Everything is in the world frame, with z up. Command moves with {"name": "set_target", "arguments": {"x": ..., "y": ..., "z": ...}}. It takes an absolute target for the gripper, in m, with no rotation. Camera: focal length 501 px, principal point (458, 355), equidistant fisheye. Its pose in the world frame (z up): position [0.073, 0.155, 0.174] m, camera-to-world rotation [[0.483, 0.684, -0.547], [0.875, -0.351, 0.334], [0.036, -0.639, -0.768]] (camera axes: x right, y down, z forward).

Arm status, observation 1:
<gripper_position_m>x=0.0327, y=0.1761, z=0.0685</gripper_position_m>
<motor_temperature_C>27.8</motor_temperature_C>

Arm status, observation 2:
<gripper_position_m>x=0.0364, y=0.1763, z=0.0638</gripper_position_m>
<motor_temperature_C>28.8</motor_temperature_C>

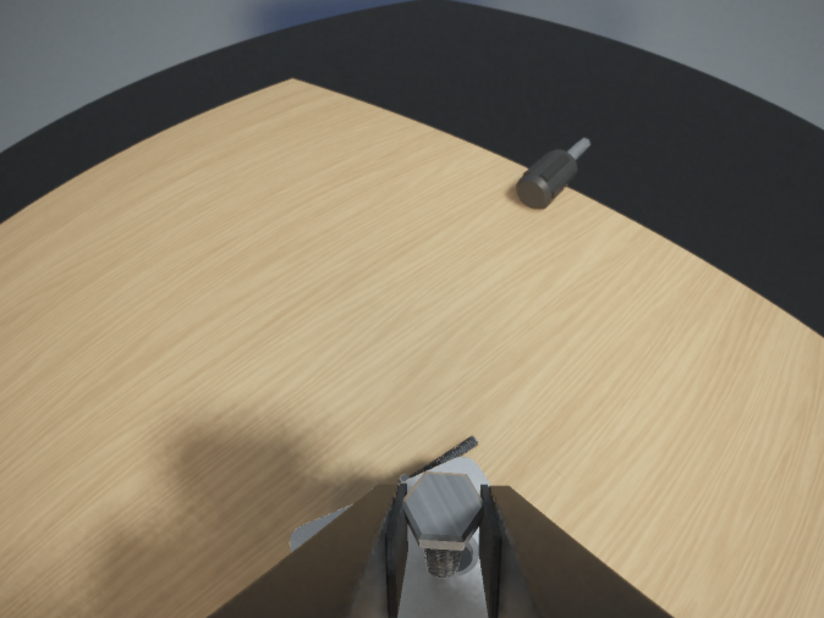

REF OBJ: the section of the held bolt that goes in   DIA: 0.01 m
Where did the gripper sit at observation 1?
x=0.0327, y=0.1761, z=0.0685
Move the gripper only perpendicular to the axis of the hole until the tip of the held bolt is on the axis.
{"name": "set_target", "arguments": {"x": 0.0352, "y": 0.1808, "z": 0.0638}}
